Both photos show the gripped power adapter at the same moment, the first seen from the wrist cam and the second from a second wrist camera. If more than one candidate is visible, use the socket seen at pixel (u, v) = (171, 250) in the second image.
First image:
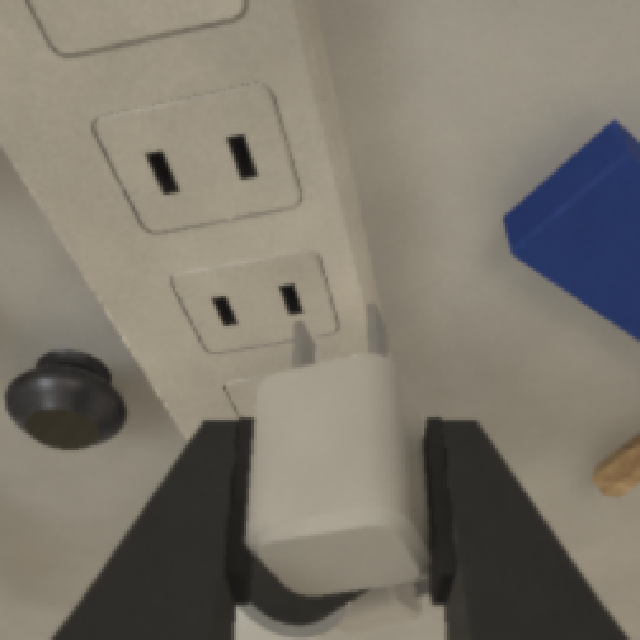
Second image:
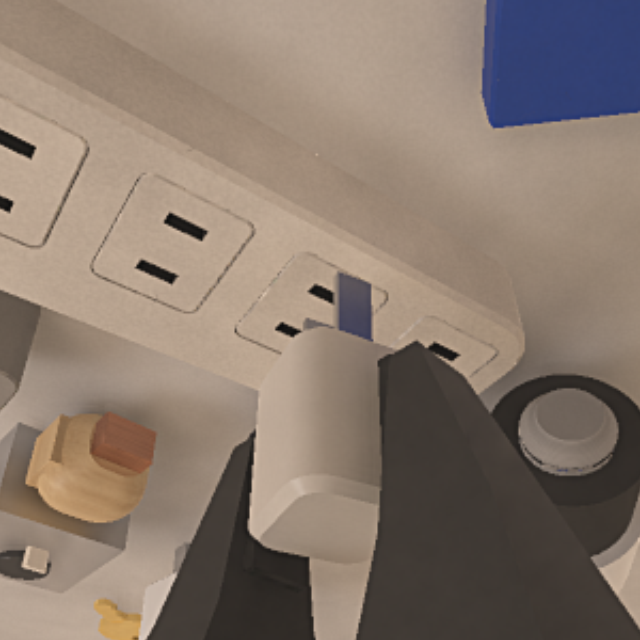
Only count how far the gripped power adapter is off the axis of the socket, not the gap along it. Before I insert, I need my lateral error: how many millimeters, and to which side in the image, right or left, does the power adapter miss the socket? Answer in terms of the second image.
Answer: 30.0 mm, right
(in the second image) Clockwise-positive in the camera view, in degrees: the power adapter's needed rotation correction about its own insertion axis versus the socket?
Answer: 8°
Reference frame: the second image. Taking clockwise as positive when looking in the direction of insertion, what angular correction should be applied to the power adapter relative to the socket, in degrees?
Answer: 8°
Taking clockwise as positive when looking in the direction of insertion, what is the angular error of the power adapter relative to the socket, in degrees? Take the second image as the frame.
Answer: -8°
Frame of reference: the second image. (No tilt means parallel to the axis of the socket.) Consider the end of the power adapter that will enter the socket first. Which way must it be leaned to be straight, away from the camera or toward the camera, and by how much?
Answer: Away from the camera, 2°
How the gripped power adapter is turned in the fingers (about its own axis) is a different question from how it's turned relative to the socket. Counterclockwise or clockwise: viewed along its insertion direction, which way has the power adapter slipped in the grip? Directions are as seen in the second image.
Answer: It has slipped counterclockwise in the grip.
